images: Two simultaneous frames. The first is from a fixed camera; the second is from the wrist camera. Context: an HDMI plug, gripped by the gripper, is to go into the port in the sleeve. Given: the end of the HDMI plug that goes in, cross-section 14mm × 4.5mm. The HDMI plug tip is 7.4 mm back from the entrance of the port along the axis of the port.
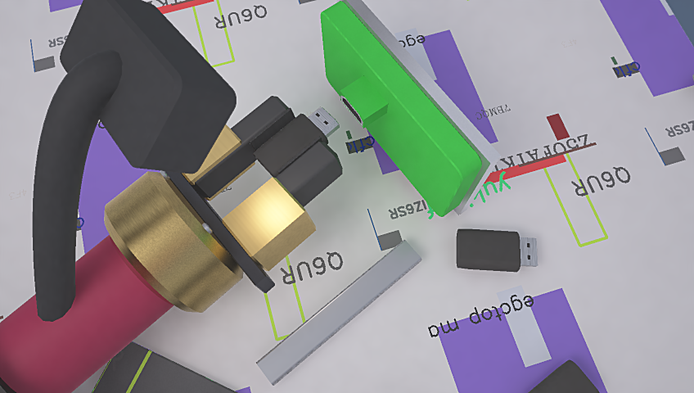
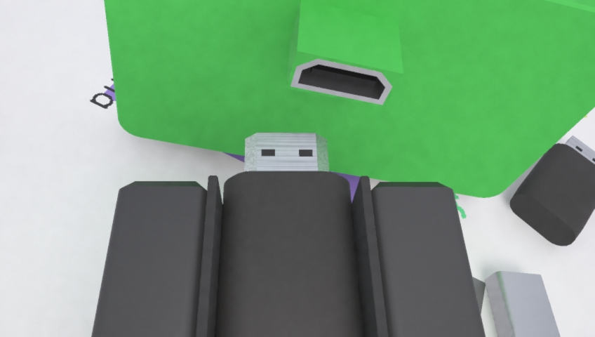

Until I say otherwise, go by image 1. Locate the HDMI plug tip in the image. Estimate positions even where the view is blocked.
(329, 115)
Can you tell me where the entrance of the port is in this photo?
(351, 109)
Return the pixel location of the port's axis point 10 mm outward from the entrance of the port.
(333, 121)
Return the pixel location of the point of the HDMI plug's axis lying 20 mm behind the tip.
(297, 142)
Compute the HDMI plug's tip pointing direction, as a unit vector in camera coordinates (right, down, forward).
[0.75, -0.65, 0.15]
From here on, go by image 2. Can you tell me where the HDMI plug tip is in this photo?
(286, 139)
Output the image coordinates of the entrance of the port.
(343, 81)
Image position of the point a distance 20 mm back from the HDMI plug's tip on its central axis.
(288, 248)
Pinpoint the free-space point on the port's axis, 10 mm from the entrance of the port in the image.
(343, 126)
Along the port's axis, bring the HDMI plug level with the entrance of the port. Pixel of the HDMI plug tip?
(288, 107)
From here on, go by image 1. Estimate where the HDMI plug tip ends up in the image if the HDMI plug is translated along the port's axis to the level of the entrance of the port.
(342, 107)
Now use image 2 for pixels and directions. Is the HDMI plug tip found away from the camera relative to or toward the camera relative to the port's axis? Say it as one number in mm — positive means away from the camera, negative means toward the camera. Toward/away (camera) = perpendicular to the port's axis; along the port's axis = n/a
7.1
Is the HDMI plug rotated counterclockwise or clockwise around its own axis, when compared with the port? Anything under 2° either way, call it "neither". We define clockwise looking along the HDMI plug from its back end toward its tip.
counterclockwise
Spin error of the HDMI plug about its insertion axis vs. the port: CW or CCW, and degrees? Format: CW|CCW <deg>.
CCW 10
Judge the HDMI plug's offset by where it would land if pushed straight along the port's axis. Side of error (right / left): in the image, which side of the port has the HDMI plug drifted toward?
Left
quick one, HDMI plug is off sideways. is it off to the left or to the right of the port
to the left
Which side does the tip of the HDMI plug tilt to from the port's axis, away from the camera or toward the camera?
toward
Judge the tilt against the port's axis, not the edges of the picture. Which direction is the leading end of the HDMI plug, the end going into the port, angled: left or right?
left
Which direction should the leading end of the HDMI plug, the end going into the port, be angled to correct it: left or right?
right
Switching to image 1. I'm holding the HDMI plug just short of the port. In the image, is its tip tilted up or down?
Up
